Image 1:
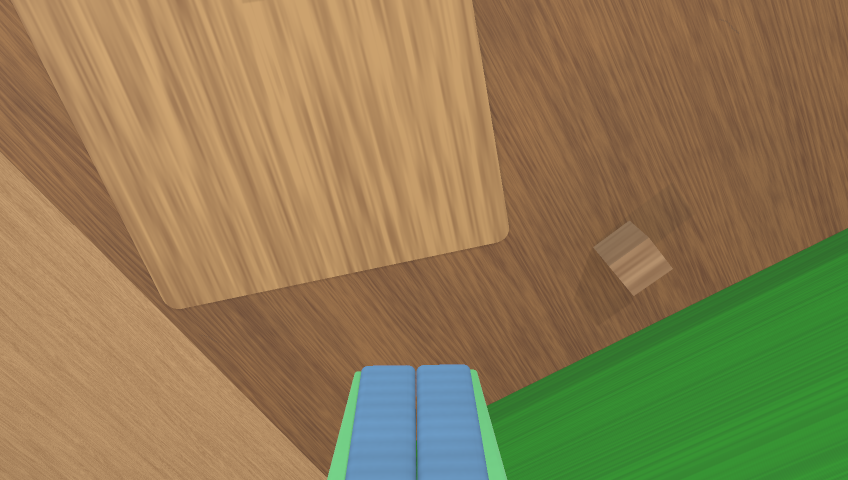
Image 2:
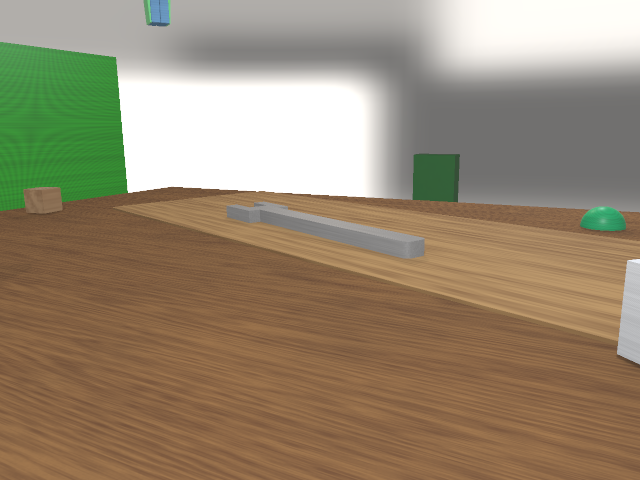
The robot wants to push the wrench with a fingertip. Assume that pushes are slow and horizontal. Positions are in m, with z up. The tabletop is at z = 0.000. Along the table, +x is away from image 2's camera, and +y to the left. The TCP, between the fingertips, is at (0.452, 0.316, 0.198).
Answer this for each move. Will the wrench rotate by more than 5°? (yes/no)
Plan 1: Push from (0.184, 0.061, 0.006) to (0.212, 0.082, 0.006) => no
